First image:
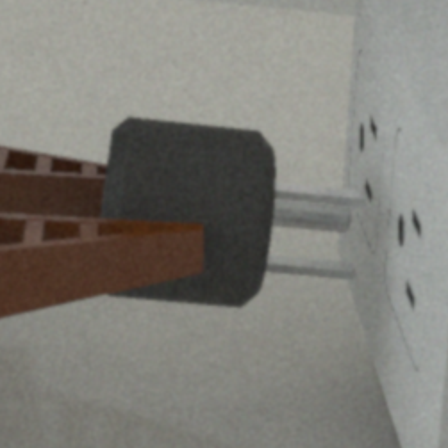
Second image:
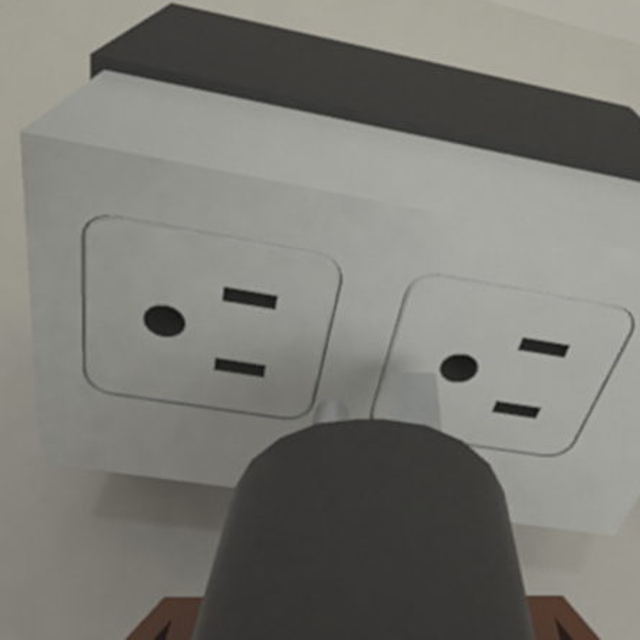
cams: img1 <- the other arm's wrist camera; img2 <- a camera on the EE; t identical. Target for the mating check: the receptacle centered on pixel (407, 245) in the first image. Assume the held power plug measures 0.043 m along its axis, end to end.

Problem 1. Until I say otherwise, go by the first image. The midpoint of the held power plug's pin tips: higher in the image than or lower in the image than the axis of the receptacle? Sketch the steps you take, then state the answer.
Leading end at [353, 228], receptacle at [407, 245]
Gap along the axis ≈ 5.9 mm
Pushed straight in, it lands at [387, 228]
Its miss has a component of 17.7 px up in the image
Scale that way ≈ 5.91 px/mm
Offset = 17.7 / 5.91 = 3.0 mm
=> higher

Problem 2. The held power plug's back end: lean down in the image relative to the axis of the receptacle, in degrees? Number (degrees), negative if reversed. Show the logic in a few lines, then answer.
Leading end at [353, 228]
30 mm back along its center line: [182, 211]
If it were straight, that would be at [181, 228]
The difference has a component of 16.8 px up in the image
At about 5.83 px/mm, that's 16.8 / 5.83 = 2.9 mm
Its back end leans asin(2.9 / 30) = 6° that way, so its leading end points down in the image
=> -6

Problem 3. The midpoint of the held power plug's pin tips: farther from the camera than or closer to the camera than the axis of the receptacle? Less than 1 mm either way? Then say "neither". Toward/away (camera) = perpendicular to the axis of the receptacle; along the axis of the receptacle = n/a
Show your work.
The first image: leading end at [353, 228], receptacle at [407, 245]
The second image: leading end at [373, 411], receptacle at [497, 374]
Let g be the gap along the axis, d the offset away from the first image's camera, and s the offset downward in the first image
s ≈ -3.0 mm
In the first image it looks 9.4 mm out along the axis: 0.98 g + 0.2 d = 9.4
In the second image it looks -17.9 mm across the axis (right is positive): -1.0 d - 0.03 s = -17.9
Solving: g = 5.9 mm, d = 18.0 mm
=> farther

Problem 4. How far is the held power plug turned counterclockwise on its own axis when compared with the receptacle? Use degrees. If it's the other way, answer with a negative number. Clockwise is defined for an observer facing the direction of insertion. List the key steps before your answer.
Across its leading end, its midline runs from [348, 267] to [359, 188]
Matched to the receptacle, that would run from [347, 264] to [360, 191]
So it's rolled about 11° counterclockwise
=> +11
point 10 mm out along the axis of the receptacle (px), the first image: [347, 245]
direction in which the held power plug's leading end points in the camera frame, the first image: [0.98, 0.11, 0.16]
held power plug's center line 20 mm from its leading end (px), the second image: [369, 537]
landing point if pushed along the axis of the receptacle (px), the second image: [374, 381]
